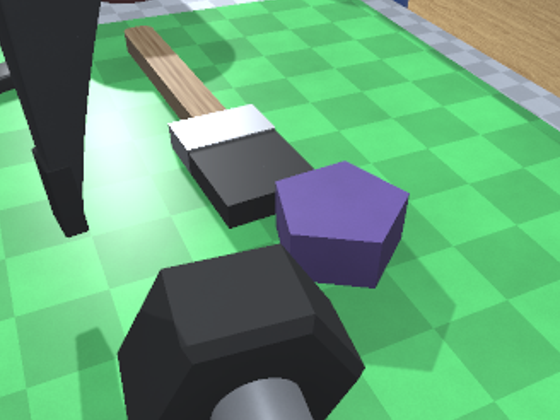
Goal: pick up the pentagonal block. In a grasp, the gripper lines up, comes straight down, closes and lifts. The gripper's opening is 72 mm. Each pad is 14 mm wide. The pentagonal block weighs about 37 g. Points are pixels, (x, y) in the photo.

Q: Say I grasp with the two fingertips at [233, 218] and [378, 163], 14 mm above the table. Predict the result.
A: It's held firmly, and lifts cleanly.
